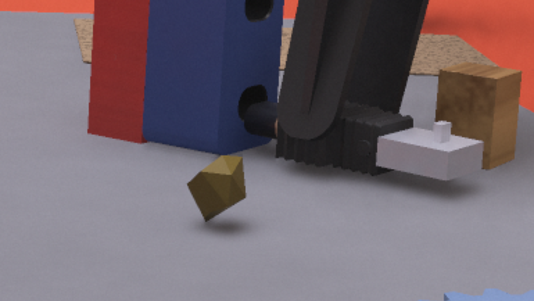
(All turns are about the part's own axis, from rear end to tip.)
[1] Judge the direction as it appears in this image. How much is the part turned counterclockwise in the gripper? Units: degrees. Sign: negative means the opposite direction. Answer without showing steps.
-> +19

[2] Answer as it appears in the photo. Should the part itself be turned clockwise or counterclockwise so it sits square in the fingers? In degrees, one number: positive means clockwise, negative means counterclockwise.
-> +19

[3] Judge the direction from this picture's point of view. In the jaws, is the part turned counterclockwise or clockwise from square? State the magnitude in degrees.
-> Counterclockwise, 19°
